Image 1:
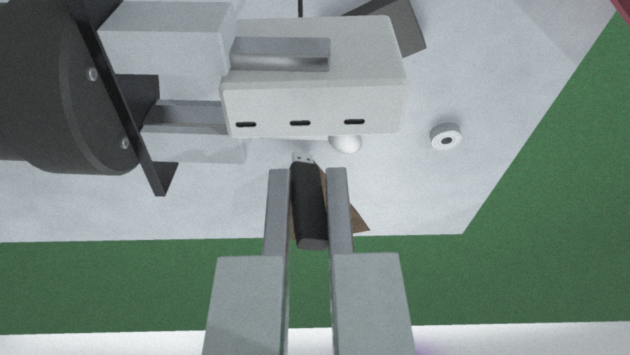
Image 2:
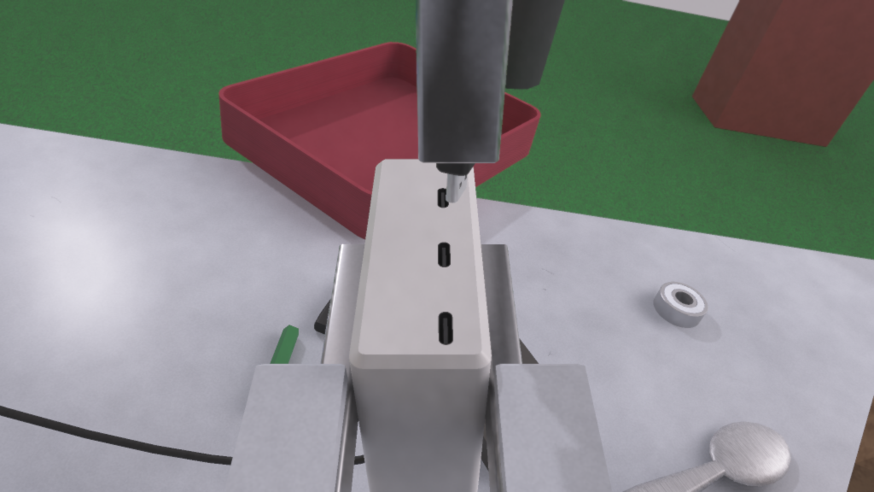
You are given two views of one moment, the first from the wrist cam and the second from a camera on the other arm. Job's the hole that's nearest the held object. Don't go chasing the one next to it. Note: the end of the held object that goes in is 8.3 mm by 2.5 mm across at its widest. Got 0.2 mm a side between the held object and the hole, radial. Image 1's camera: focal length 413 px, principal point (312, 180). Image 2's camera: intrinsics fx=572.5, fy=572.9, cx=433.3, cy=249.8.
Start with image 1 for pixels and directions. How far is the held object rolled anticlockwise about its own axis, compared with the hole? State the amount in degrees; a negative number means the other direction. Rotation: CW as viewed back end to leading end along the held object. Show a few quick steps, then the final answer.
Across its leading end, its midline runs from (291, 153) to (312, 156)
Matched to the hole, that would run from (291, 155) to (312, 153)
So it's rolled about 20° clockwise
So: -20

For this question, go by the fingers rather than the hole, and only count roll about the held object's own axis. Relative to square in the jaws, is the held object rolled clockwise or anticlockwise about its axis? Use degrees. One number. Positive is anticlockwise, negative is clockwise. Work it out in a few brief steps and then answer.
Across its leading end, its midline runs from (291, 153) to (312, 156)
Square in the fingers, that would run from (291, 155) to (312, 153)
So it's rolled about 20° clockwise
So: -20

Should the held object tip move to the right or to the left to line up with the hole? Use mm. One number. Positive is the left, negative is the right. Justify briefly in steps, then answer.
Leading end at (302, 154), hole at (300, 123)
Gap along the axis ≈ 16.0 mm
Pushed straight in, it lands at (302, 127)
Its miss has a component of 2.1 px to the right
Scale that way ≈ 2.48 px/mm
Offset = 2.1 / 2.48 = 0.8 mm
So: 0.8

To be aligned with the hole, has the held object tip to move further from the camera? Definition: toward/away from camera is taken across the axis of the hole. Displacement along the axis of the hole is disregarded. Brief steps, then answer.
Image 1: leading end at (302, 154), hole at (300, 123)
Image 2: leading end at (456, 193), hole at (444, 254)
Let g be the gap along the axis, d the offset away from image 1's camera, and s the offset to the right in image 1
s ≈ 0.8 mm
In image 1 it looks 11.8 mm out along the axis: 0.63 g + 0.78 d = 11.8
In image 2 it looks 2.3 mm across the axis (right is positive): 1.0 d + 0.02 s = 2.3
Solving: g = 15.9 mm, d = 2.3 mm
So: no

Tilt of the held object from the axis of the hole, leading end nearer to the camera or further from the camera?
nearer

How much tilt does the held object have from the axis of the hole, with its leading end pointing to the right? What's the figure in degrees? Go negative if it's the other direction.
-5

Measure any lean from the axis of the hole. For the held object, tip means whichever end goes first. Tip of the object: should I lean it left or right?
Right.

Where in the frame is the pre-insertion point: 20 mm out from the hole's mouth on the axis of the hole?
(299, 157)

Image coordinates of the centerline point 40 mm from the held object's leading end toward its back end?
(313, 244)

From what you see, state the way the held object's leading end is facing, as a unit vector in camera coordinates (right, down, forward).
[-0.11, -0.75, 0.66]

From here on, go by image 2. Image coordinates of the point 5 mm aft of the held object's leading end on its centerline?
(457, 172)

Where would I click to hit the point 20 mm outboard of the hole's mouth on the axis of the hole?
(445, 179)

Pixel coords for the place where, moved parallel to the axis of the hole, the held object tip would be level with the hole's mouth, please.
(454, 252)
